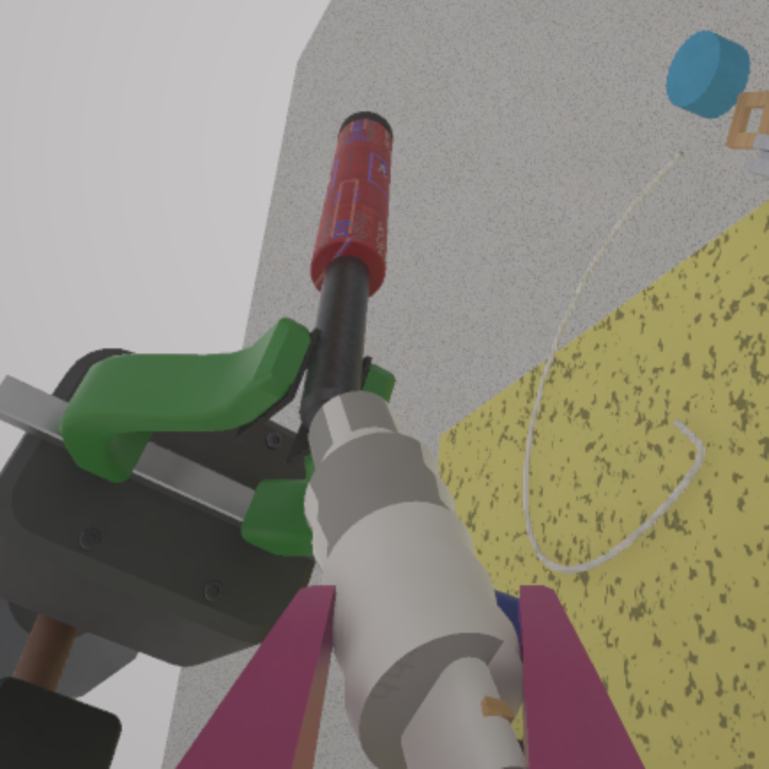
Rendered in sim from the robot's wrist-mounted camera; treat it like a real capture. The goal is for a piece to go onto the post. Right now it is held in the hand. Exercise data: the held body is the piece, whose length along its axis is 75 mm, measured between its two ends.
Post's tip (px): (328, 417)
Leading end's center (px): (352, 429)
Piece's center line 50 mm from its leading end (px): (422, 638)
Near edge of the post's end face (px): (330, 399)
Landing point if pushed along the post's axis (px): (353, 417)
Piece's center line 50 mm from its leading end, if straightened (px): (328, 687)

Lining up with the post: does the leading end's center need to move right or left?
Left

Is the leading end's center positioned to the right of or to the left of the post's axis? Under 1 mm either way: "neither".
Right

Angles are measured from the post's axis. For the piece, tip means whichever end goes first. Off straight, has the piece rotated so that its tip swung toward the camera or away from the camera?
Away from the camera
